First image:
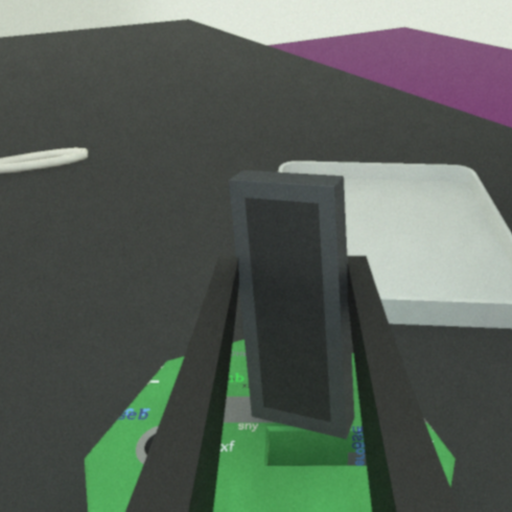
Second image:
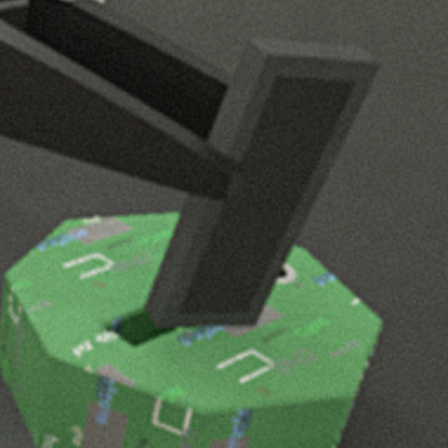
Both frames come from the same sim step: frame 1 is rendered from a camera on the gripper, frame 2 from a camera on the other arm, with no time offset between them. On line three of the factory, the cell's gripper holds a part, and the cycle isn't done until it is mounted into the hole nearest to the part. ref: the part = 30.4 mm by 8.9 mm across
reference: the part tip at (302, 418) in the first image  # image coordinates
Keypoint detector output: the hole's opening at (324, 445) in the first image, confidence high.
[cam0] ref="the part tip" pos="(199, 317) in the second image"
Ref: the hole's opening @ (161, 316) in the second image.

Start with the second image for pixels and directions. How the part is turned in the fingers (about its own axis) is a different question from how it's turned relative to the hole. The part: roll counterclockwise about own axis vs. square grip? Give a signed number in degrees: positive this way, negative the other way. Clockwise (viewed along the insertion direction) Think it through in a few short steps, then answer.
Across its tip, its midline runs from (149, 317) to (247, 316)
Square in the fingers, that would run from (161, 330) to (234, 304)
So it's rolled about 21° clockwise
Answer: -21

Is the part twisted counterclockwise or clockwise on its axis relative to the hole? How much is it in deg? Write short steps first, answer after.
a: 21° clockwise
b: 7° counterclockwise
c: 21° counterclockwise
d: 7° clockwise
Across its tip, its midline runs from (149, 317) to (247, 316)
Matched to the hole, that would run from (161, 330) to (234, 304)
So it's rolled about 21° clockwise
Answer: a

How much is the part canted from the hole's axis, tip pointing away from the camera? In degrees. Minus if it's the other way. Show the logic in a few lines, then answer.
If it were straight, the part would be seen about 59° from end-on
It's seen about 58° from end-on
Its back end leans 59 - 58 = 1° towards the camera, so its tip points away from the camera
Answer: +1

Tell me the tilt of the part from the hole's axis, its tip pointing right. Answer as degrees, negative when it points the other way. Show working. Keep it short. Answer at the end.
Tip at (199, 317)
50 mm back along its center line: (269, 156)
If it were straight, that would be at (239, 147)
The difference has a component of 30.5 px right
At about 4.27 px/mm, that's 30.5 / 4.27 = 7.1 mm
Its back end leans asin(7.1 / 50) = 8° that way, so its tip points left
Answer: -8

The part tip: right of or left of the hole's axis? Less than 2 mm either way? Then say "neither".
Right

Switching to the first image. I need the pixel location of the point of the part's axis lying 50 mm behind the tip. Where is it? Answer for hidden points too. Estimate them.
(292, 269)

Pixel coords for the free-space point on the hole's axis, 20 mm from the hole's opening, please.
(325, 393)

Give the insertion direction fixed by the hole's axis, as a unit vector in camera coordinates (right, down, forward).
[0.00, 0.93, 0.36]

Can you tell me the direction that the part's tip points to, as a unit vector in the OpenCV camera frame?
[0.06, 0.97, 0.24]

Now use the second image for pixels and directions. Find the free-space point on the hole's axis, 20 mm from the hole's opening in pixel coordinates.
(174, 254)

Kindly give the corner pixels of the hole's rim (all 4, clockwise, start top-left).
(104, 324), (186, 291), (217, 309), (134, 345)

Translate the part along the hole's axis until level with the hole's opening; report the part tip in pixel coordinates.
(197, 323)

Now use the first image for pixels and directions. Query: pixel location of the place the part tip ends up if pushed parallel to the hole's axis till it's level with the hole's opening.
(302, 423)
